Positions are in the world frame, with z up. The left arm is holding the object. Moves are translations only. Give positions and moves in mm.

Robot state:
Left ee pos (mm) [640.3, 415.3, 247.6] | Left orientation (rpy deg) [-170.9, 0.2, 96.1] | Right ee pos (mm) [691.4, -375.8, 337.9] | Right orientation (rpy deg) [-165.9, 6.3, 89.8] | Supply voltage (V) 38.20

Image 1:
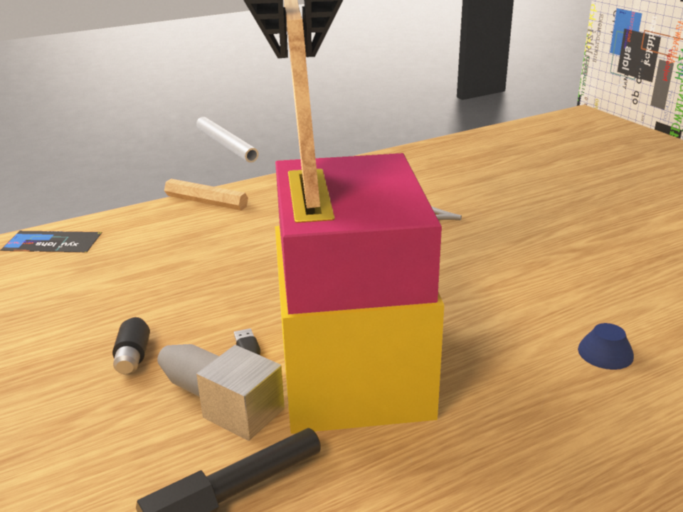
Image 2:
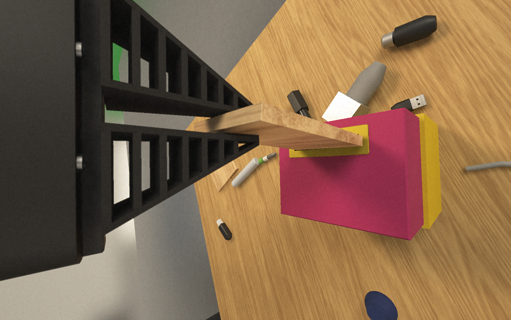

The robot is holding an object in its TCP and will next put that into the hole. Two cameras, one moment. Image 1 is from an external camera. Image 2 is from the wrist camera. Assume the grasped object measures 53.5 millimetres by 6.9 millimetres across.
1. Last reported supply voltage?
38.20 V
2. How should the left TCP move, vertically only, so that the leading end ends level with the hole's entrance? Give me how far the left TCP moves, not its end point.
[0.0, 0.0, -1.8]
